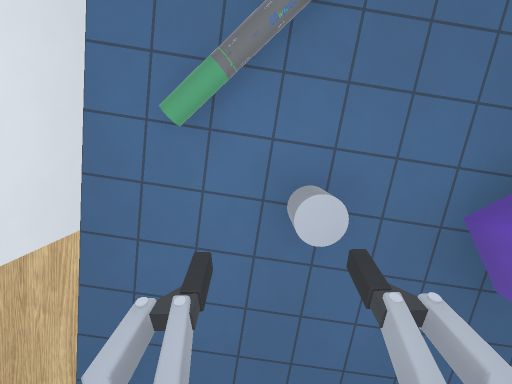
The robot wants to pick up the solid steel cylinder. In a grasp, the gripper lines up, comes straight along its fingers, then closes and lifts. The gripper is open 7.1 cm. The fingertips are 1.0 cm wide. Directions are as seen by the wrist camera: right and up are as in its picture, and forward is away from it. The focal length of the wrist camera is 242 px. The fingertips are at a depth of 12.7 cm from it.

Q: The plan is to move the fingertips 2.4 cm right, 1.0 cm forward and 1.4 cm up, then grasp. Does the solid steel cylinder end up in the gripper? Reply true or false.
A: true

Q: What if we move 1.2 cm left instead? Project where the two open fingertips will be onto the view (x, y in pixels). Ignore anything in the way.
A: (189, 261) and (324, 258)

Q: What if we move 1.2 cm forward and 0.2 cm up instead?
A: (216, 251) and (339, 248)

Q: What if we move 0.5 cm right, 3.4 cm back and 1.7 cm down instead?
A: (209, 331) and (395, 328)

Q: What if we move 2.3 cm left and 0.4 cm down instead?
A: (169, 268) and (303, 265)

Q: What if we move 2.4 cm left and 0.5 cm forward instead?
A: (169, 257) and (299, 255)
